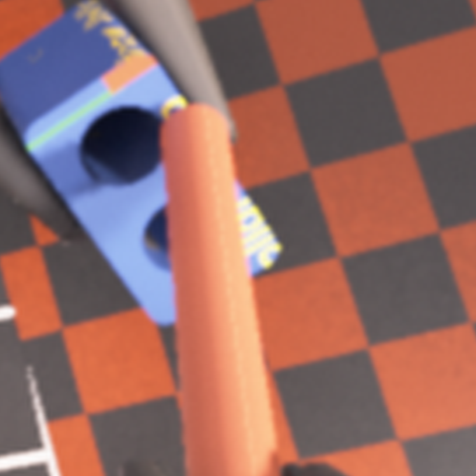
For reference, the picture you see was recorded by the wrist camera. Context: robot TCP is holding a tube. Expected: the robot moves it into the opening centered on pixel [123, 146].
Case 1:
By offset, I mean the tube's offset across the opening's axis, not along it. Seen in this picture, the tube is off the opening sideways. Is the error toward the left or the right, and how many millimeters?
Toward the right, 10.1 mm
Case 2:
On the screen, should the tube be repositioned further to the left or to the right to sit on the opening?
It should be repositioned further to the left.
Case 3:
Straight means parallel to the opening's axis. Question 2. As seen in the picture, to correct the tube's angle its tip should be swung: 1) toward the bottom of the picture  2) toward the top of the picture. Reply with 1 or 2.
1
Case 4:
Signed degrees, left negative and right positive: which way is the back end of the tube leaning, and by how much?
-13°
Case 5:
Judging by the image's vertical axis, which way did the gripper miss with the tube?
Up
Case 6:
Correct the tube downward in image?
Yes
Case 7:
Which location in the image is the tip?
[193, 132]
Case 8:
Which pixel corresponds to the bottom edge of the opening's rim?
[117, 186]
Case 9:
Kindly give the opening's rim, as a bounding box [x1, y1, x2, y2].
[79, 104, 167, 186]
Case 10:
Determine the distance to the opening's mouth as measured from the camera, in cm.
24.8 cm
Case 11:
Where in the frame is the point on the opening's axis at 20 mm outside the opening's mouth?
[156, 191]
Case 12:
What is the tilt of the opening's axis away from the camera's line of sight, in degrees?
27°
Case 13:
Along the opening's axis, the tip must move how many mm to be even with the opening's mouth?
4.8 mm
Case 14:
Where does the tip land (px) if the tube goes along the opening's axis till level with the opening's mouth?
[184, 122]
